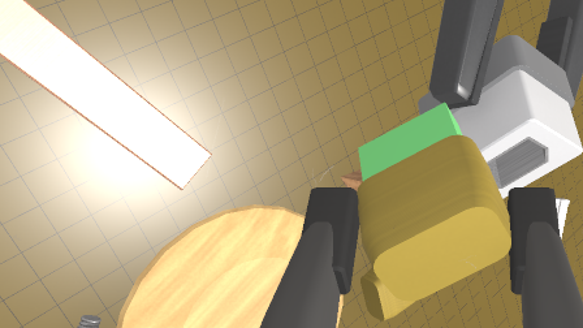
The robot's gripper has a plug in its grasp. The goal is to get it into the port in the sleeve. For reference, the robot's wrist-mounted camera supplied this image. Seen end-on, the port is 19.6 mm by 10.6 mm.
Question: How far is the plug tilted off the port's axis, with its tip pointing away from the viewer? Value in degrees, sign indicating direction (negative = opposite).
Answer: 20
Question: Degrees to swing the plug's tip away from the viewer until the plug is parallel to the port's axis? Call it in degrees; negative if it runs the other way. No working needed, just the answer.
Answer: -20
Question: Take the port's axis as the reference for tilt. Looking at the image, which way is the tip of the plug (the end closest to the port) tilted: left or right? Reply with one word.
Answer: left
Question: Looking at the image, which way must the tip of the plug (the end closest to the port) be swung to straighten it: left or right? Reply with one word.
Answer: right
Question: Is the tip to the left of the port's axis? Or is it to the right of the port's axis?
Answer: left
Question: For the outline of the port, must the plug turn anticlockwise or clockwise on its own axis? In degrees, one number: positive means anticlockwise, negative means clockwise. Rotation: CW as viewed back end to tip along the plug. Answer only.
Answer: 21
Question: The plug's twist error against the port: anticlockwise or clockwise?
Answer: The twist error is clockwise.
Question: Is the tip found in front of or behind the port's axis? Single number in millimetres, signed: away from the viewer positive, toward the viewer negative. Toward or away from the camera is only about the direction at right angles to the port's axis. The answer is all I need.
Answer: -23.5
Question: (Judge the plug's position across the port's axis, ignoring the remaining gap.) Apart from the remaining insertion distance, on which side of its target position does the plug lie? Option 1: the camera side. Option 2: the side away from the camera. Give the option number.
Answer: 1
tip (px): (413, 142)
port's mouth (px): (509, 167)
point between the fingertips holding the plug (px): (433, 200)
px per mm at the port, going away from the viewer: 2.3
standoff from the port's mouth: 5.2 mm
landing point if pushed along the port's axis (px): (410, 122)
